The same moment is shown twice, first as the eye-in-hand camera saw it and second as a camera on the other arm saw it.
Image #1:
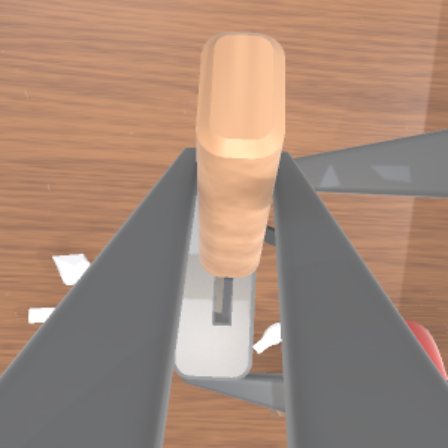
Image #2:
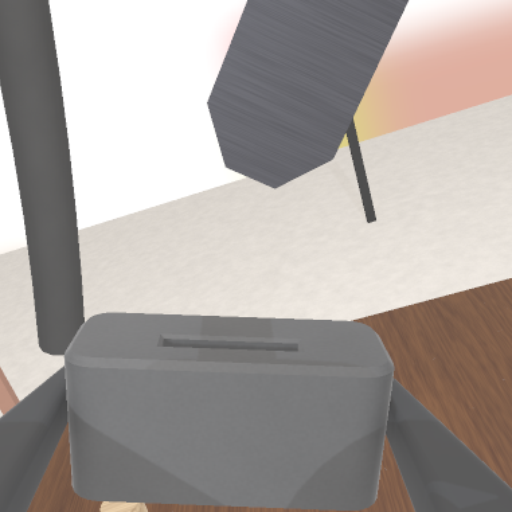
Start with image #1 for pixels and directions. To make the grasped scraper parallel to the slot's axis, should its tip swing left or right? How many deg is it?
1° right
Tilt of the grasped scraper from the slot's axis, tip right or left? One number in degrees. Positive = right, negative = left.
-1
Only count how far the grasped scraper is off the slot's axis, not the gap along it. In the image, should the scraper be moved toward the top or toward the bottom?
Bottom
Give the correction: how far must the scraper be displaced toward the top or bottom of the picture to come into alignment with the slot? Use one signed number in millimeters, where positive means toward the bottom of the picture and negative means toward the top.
+2 mm
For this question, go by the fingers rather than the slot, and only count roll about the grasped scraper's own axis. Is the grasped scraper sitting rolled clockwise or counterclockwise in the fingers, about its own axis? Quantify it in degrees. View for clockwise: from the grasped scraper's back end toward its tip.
0°
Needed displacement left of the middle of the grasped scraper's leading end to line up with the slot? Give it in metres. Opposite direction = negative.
0.001
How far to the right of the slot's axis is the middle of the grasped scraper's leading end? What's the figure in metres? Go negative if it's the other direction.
0.001
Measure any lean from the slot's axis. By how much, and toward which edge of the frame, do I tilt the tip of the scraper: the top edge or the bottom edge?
21° toward the top edge
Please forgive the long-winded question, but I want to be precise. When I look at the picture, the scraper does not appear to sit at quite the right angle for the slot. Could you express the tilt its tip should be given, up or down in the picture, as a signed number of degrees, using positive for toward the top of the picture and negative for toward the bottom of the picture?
+21°
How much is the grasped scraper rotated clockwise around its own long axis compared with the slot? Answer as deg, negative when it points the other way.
0
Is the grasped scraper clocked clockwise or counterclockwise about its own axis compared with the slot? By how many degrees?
0°
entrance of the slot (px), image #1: (223, 281)
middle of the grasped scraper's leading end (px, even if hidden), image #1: (226, 282)
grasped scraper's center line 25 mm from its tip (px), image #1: (228, 252)
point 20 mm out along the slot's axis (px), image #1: (223, 287)
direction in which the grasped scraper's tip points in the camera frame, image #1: [-0.04, 0.51, 0.86]
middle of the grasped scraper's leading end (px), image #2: (250, 177)
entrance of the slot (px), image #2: (230, 342)
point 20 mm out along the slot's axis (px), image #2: (234, 233)
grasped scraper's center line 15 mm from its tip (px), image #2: (289, 88)
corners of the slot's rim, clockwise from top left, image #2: (163, 335), (298, 340), (300, 350), (161, 345)
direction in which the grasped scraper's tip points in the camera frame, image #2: [-0.39, 0.86, 0.34]
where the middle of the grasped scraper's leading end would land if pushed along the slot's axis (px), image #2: (243, 344)
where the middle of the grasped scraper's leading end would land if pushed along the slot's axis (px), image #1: (225, 273)
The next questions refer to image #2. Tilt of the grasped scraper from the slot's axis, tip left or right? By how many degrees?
21° left
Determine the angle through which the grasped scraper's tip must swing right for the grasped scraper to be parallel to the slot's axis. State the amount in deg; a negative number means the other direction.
21
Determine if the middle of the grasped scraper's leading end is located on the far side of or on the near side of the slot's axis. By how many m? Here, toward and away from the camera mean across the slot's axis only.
0.000 m
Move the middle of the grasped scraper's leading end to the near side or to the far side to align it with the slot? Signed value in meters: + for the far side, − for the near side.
0.000
